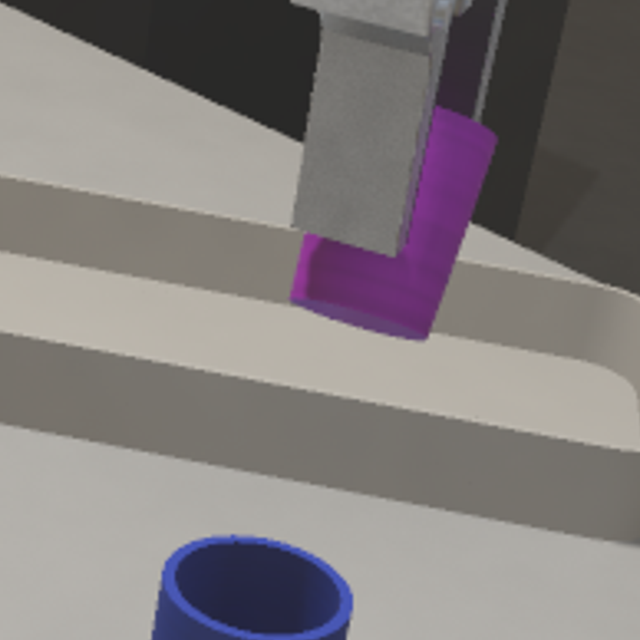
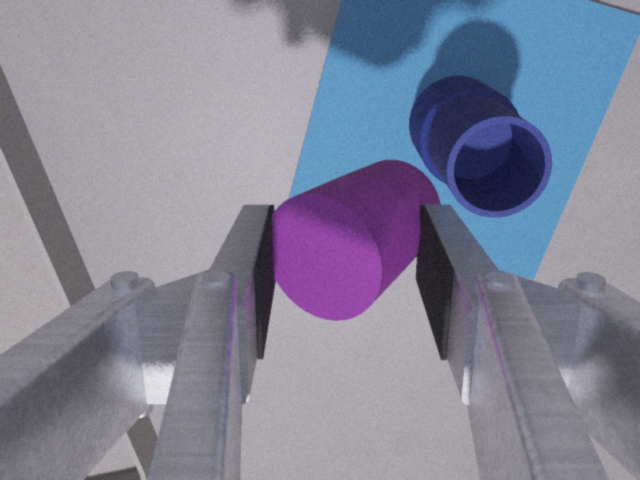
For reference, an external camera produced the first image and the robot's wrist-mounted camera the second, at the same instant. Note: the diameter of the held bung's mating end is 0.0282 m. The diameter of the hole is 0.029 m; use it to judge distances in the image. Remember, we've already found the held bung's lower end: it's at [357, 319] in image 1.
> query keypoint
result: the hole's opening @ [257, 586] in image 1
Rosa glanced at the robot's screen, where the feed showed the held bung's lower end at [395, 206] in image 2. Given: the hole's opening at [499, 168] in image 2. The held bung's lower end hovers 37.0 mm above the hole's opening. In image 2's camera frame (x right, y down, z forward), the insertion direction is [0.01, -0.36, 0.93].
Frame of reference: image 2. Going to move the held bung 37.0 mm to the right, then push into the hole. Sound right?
Not yet. Tilt the held bung's tail end 31° to the right, pivoting on its leading end. Then make that move, and push it straight in.
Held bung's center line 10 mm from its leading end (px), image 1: [373, 266]
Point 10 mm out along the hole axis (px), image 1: [267, 537]
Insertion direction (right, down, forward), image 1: [-0.13, 0.90, 0.42]
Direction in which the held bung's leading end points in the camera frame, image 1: [-0.29, 0.95, -0.09]
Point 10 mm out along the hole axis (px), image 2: [507, 177]
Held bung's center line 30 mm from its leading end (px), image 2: [339, 245]
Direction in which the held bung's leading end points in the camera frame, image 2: [0.53, -0.33, 0.78]
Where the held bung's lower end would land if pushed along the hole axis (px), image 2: [383, 169]
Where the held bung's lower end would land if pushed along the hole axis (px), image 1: [322, 496]
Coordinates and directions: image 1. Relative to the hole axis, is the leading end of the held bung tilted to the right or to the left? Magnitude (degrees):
Left, 6°
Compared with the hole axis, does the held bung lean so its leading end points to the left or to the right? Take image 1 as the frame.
Left
